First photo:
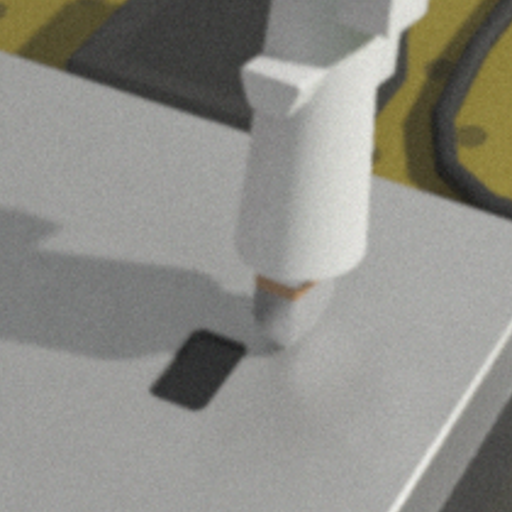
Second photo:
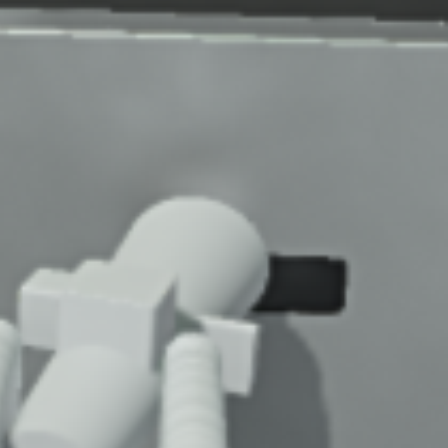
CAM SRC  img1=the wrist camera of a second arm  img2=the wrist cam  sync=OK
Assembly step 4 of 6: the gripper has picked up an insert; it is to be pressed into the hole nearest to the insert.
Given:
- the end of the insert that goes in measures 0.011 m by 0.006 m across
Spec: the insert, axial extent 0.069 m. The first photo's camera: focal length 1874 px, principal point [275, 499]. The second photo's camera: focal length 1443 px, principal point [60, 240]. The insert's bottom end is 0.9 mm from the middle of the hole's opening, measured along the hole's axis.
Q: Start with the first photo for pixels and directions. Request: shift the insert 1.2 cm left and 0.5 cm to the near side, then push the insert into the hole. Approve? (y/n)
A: No. Swing the insert's rear end 7° left and 11° to the near side, pivoting on its tip. Then make that move, and guide it straight in.
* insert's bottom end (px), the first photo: [289, 330]
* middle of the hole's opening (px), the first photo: [198, 369]
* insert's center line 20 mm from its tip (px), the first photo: [305, 190]
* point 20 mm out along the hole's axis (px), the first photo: [188, 249]
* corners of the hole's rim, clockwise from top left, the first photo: [197, 327], [249, 346], [199, 412], [146, 392]
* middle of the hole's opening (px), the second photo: [295, 285]
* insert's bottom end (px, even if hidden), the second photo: [218, 229]
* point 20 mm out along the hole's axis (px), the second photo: [308, 347]
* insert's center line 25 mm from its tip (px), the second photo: [171, 296]
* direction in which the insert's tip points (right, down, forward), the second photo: [0.30, -0.30, 0.90]
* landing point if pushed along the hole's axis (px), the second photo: [218, 226]
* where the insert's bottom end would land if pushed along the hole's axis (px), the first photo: [290, 335]

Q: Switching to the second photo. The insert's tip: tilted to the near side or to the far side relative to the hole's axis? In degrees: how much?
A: 3° to the far side

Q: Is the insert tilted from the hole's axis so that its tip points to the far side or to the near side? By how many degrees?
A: 3° to the far side

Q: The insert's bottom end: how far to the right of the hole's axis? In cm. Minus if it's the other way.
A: -0.9

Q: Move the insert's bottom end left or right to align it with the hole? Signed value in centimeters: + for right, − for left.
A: 0.9
